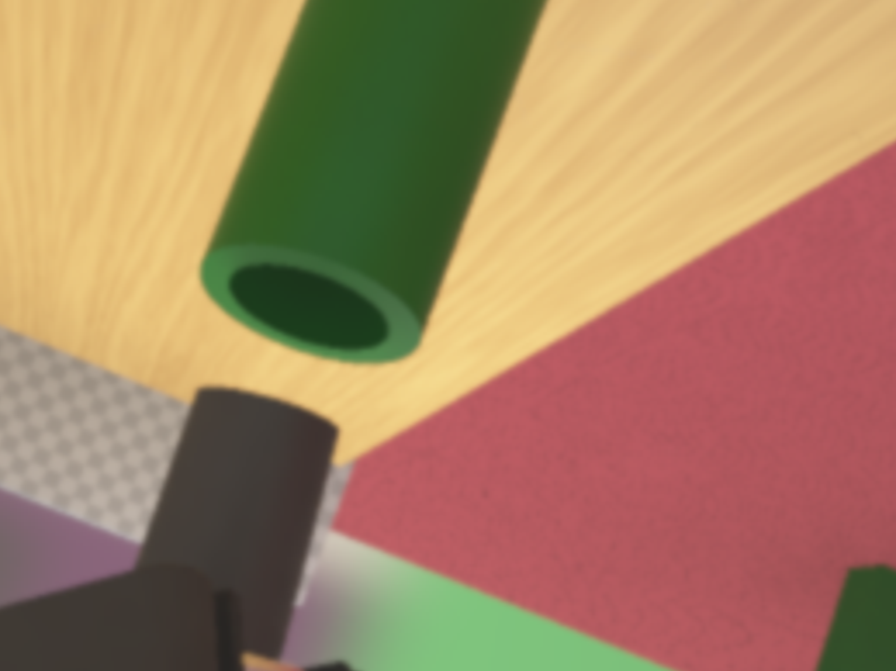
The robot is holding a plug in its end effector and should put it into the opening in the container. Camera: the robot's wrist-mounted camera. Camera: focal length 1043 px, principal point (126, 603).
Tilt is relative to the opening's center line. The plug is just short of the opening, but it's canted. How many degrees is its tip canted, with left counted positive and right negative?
+4°
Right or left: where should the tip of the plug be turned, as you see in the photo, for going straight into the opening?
right
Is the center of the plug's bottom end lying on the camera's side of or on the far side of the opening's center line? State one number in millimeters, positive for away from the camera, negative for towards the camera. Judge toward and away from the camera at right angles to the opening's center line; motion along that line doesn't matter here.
-0.2
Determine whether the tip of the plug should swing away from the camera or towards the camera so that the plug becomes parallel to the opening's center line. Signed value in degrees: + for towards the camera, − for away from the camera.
-6
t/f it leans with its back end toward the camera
false
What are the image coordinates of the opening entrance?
(307, 309)
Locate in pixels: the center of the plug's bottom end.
(267, 411)
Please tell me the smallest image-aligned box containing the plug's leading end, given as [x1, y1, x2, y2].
[196, 385, 340, 436]
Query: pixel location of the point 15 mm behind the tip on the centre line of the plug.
(225, 548)
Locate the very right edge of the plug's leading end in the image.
(339, 432)
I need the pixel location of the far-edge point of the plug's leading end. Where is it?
(262, 424)
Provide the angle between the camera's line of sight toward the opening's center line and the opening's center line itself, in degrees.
67°
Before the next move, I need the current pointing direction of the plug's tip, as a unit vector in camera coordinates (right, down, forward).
[0.29, -0.96, -0.01]
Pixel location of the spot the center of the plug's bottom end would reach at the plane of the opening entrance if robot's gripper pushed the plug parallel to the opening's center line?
(306, 308)
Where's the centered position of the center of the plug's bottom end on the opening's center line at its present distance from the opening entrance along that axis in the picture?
(268, 412)
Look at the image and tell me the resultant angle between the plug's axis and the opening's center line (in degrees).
7°
